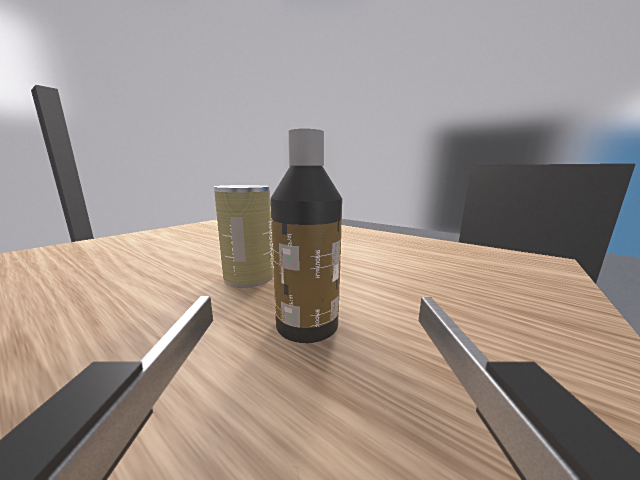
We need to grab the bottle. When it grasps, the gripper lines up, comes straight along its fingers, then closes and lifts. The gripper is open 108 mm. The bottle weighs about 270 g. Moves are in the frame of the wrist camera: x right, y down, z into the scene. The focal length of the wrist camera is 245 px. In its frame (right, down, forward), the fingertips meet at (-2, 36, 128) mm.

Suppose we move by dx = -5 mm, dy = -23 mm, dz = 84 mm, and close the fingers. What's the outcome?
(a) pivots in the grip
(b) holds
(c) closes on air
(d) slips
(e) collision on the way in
b

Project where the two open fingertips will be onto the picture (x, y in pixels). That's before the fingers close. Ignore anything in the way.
(248, 254) and (374, 255)

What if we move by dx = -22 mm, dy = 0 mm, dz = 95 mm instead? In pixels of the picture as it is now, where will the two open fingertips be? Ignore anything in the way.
(234, 279) and (353, 279)

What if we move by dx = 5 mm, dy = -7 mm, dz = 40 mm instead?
(245, 282) and (403, 282)
